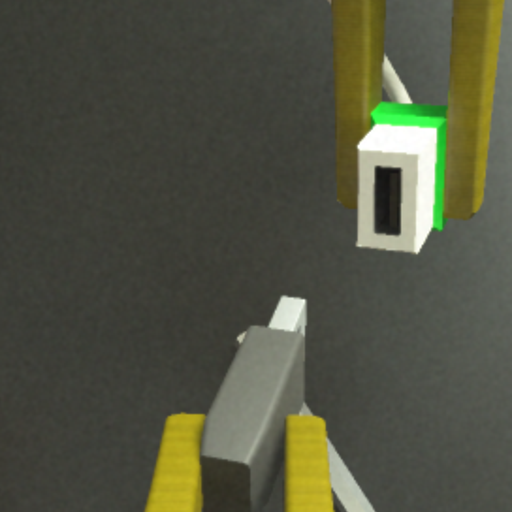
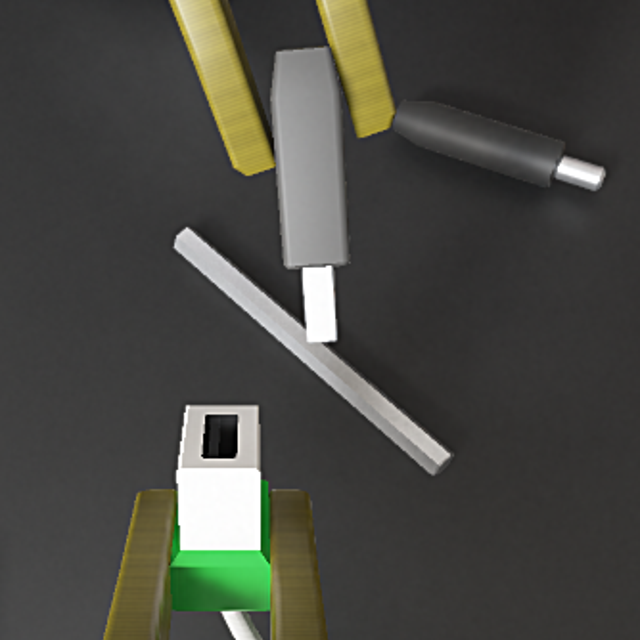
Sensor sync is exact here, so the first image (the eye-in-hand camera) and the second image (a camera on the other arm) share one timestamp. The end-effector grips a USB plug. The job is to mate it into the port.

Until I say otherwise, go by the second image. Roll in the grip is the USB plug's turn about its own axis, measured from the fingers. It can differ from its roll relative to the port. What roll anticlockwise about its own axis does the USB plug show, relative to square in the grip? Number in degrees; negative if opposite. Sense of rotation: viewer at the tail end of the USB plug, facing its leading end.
1

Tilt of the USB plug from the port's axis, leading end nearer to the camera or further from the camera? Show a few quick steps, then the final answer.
If it were straight, the USB plug would be seen about 66° from end-on
It's seen about 73° from end-on
Its tail end leans 73 - 66 = 7° further from the camera, so its leading end points nearer to the camera
Answer: nearer

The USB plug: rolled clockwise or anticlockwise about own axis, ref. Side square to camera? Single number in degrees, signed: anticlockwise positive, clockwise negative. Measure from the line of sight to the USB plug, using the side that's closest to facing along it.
-2

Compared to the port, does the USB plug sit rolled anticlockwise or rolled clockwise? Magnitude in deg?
clockwise, 4°

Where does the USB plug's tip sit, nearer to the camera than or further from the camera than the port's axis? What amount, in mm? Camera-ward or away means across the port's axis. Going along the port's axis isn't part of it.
further, 23.4 mm

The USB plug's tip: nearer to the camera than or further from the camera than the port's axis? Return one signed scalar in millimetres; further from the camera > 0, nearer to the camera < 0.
23.4

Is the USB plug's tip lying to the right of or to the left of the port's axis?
right

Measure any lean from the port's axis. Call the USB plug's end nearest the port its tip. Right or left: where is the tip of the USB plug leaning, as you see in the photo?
right

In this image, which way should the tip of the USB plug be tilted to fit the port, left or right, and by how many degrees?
Left, 5 degrees
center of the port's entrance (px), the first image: (387, 201)
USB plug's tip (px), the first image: (293, 324)
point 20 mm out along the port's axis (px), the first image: (355, 247)
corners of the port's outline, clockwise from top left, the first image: (374, 165), (402, 167), (400, 236), (373, 233)
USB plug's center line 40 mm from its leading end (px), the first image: (229, 480)
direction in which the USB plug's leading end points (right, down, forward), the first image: [0.24, -0.57, 0.79]
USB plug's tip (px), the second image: (322, 330)
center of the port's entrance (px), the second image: (220, 435)
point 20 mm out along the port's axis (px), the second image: (217, 301)
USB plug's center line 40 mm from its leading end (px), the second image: (305, 63)
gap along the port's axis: 5.8 mm
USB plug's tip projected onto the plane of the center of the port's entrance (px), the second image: (321, 363)
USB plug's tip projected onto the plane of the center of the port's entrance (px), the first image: (303, 310)

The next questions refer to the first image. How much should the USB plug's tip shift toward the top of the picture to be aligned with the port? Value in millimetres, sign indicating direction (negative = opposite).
23.5

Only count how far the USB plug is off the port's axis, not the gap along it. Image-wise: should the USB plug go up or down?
Up
